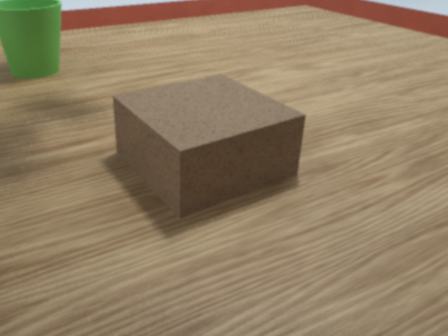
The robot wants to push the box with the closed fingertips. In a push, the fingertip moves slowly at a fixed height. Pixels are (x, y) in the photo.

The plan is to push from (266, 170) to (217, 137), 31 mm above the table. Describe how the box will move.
It slides along with almost no turn.
